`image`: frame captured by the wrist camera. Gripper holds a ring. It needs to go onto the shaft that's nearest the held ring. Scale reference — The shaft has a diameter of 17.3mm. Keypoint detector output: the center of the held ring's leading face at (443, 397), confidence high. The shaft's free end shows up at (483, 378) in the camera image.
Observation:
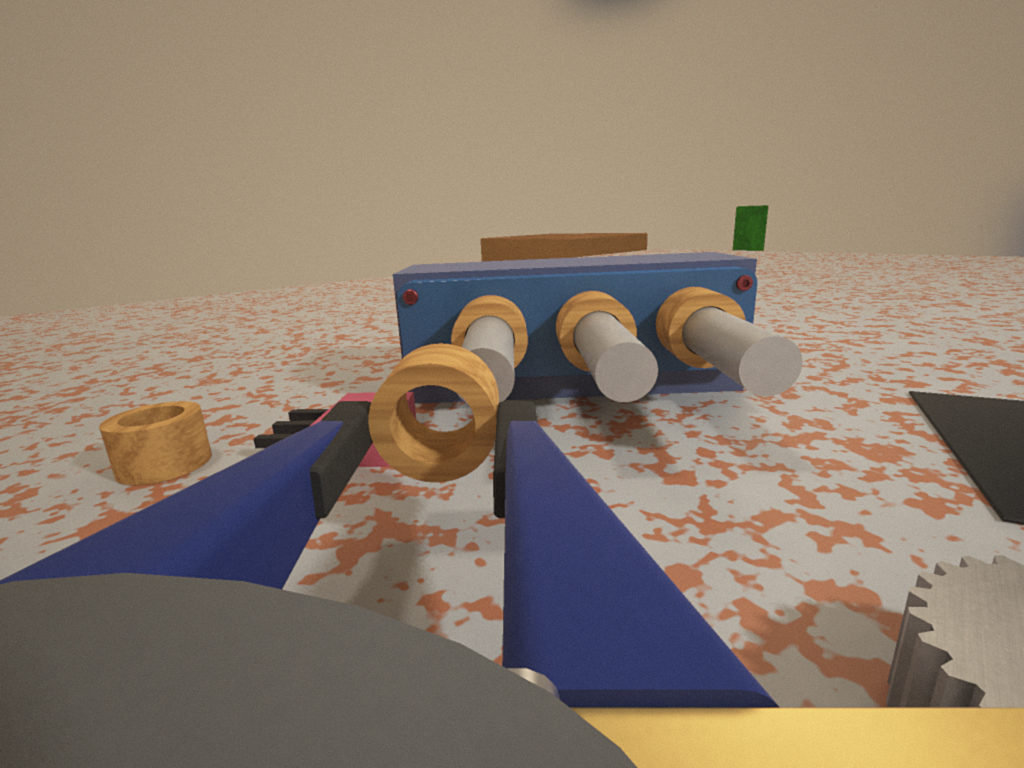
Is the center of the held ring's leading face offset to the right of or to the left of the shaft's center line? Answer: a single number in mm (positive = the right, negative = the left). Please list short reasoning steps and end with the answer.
Leading end at (443, 397), shaft at (483, 378)
Gap along the axis ≈ 14.4 mm
Pushed straight on, it lands at (449, 380)
Its miss has a component of 31.8 px to the left
Scale that way ≈ 3.61 px/mm
Offset = 31.8 / 3.61 = 8.8 mm
Answer: -8.8
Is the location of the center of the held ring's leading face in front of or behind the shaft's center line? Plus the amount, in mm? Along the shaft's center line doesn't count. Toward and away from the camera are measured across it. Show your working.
Leading end at (443, 397), shaft at (483, 378)
Gap along the axis ≈ 14.4 mm
Pushed straight on, it lands at (449, 380)
Its miss has a component of 10.4 px away from the viewer
Scale that way ≈ 3.42 px/mm
Offset = 10.4 / 3.42 = 3.0 mm
Answer: behind, 3.0 mm
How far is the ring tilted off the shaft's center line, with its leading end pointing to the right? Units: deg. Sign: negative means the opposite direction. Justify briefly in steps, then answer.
Leading end at (443, 397)
10 mm back along its center line: (437, 411)
If it were straight, that would be at (438, 411)
The difference has a component of 0.1 px to the left
At about 4.34 px/mm, that's 0.1 / 4.34 = 0.0 mm
Its tail end leans asin(0.0 / 10) = 0° that way
Answer: 0
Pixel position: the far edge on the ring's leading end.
(430, 446)
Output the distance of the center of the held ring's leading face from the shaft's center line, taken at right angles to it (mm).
9.3 mm
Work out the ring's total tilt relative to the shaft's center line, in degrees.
0°
